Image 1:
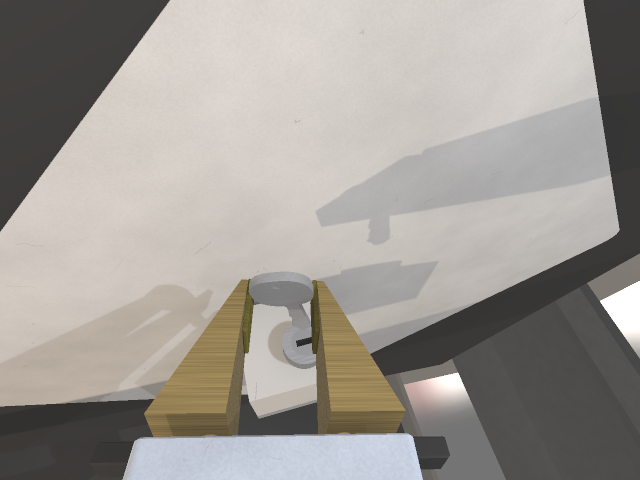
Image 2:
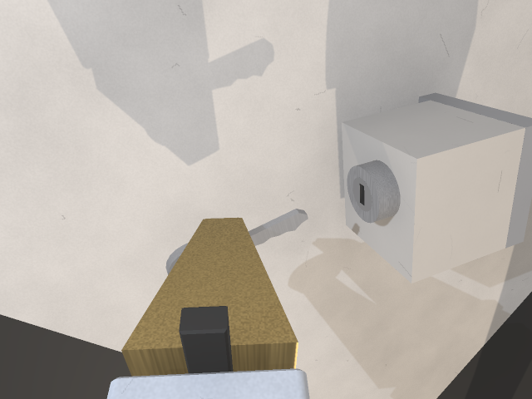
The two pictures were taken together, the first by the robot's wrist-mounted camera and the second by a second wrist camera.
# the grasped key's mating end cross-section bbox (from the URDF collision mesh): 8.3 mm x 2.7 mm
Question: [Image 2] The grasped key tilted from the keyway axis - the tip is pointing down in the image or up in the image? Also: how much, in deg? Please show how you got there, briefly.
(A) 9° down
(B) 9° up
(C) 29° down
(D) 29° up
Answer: Tip at (306, 214)
20 mm back along its center line: (259, 237)
If it were straight, that would be at (257, 229)
The difference has a component of 8.1 px down in the image
At about 2.66 px/mm, that's 8.1 / 2.66 = 3.0 mm
Its rear end leans asin(3.0 / 20) = 9° that way, so its tip points up in the image
Final answer: B
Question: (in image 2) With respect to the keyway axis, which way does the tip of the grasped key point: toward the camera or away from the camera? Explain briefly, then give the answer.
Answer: If it were straight, the grasped key would be seen about 71° from end-on
It's seen about 78° from end-on
Its rear end leans 78 - 71 = 7° away from the camera, so its tip points toward the camera
Final answer: Toward
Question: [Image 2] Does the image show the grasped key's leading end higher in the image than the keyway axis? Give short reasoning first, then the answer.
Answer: Tip at (306, 214), keyway at (362, 194)
Gap along the axis ≈ 25.1 mm
Pushed straight in, it lands at (362, 197)
Its miss has a component of 2.8 px down in the image
Scale that way ≈ 2.5 px/mm
Offset = 2.8 / 2.5 = 1.1 mm
Final answer: No
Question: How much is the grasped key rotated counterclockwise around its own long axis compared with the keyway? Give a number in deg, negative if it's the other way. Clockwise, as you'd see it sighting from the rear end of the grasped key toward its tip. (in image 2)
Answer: -14
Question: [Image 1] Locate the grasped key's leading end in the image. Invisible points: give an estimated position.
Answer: (303, 326)
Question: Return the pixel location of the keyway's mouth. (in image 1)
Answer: (304, 341)
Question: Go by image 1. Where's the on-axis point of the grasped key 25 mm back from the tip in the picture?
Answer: (292, 308)
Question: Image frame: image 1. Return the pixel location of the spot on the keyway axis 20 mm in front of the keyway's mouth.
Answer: (305, 329)
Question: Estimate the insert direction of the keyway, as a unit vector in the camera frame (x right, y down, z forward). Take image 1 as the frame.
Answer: [-0.05, 0.54, 0.84]
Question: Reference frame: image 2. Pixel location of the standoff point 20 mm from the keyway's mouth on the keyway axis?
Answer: (317, 208)
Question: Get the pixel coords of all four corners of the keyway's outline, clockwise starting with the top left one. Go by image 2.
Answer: (359, 183), (364, 186), (364, 206), (360, 202)
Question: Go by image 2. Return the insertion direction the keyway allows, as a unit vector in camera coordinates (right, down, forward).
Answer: [0.93, -0.26, 0.26]
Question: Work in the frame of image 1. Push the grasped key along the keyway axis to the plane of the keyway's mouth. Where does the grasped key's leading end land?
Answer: (302, 342)
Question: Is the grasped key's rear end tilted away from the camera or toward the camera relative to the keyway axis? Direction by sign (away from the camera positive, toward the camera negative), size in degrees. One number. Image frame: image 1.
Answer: -2
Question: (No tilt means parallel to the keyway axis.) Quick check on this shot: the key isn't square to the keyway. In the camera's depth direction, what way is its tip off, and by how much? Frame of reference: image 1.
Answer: Away from the camera, 2°
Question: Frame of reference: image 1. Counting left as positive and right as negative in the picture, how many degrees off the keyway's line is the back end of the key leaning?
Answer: 11°
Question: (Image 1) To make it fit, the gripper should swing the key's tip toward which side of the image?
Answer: Left
